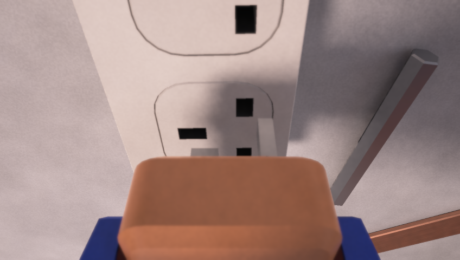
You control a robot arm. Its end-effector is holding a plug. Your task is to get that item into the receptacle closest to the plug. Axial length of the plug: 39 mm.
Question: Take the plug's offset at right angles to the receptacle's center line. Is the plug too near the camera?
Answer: Yes
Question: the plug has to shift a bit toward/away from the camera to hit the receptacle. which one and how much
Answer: away, 2.8 mm
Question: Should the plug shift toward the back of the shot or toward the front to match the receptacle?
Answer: Toward the back
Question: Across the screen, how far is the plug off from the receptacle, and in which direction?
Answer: 4.8 mm to the right
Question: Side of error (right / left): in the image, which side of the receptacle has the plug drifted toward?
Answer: Right
